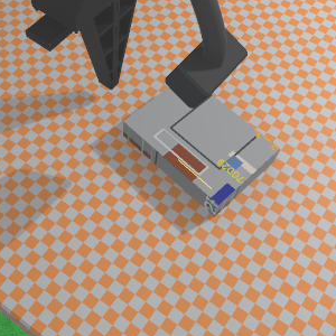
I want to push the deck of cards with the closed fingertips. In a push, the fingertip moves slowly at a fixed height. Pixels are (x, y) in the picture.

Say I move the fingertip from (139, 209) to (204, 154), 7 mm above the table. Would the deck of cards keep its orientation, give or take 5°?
No
